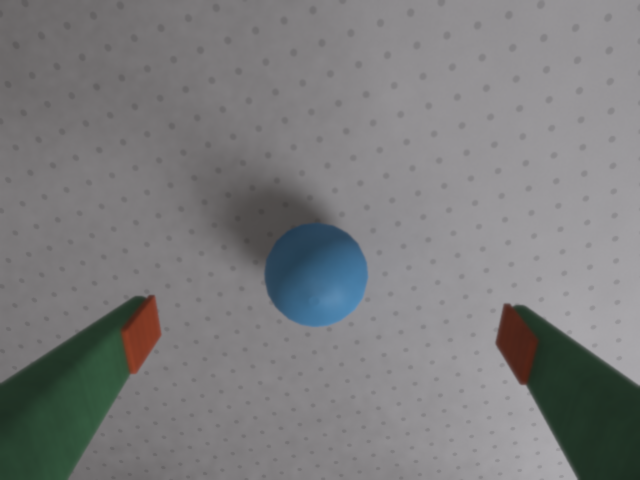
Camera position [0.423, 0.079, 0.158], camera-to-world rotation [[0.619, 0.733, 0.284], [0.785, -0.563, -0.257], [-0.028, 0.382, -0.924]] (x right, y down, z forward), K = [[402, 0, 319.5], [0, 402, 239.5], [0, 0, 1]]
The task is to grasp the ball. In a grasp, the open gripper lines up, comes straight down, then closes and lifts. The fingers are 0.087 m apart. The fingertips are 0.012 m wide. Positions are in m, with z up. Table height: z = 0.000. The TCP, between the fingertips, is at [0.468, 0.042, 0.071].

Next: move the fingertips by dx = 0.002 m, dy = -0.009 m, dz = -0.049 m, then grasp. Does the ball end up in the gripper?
Yes

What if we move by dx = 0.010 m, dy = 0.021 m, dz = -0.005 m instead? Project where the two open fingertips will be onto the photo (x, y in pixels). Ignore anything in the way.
[247, 288] and [583, 296]

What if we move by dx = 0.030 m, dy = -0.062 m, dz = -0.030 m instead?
[137, 407] and [362, 414]
